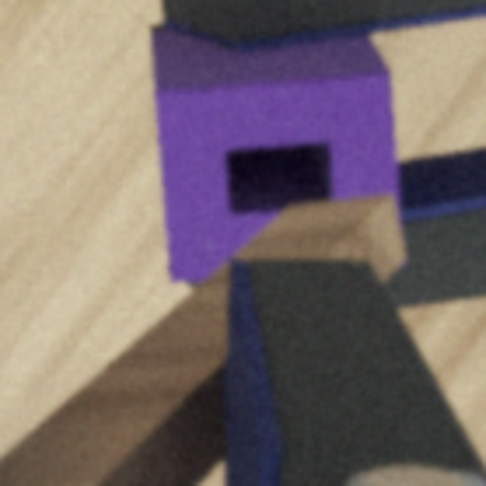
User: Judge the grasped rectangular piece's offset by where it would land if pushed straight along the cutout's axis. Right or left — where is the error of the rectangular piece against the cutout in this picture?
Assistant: Right
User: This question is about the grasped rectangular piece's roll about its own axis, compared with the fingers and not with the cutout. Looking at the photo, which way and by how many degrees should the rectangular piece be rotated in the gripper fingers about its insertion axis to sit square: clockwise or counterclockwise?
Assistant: clockwise, 13°
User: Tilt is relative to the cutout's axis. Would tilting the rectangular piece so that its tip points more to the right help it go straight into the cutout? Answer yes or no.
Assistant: no
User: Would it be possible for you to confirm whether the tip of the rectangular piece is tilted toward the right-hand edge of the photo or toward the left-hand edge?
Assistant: It is tilted toward the right-hand edge.
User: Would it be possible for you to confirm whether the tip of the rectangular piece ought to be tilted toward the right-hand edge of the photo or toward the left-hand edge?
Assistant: It ought to be tilted toward the left-hand edge.
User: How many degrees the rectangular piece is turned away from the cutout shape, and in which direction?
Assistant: 7° counterclockwise
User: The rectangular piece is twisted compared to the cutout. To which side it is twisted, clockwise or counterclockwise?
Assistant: Counterclockwise
